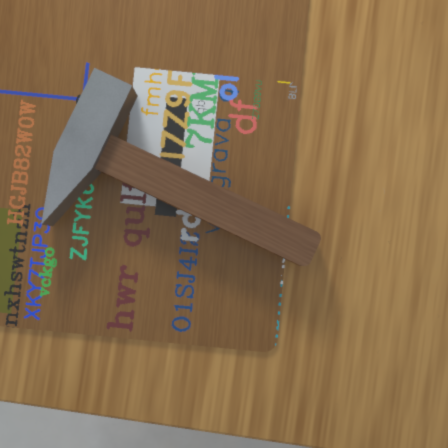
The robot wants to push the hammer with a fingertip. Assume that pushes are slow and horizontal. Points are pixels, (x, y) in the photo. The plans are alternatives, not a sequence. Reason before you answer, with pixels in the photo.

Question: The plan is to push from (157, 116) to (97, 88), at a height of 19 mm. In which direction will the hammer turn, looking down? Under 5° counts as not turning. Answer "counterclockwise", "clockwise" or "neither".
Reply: Center of mass: (99, 144)
Looking along the push, its line passes 33 mm right of the center of mass.
Pushing on the right turns it counterclockwise.
Answer: counterclockwise

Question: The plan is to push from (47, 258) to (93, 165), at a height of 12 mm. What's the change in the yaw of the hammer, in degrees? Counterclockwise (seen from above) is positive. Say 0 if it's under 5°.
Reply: Center of mass: (99, 144)
Looking along the push, its line passes 2 mm right of the center of mass.
The fingertip meets that side 74° from head-on, so it slides along it, and the force ends up left of the center of mass.
That turns it clockwise.
Answer: -10
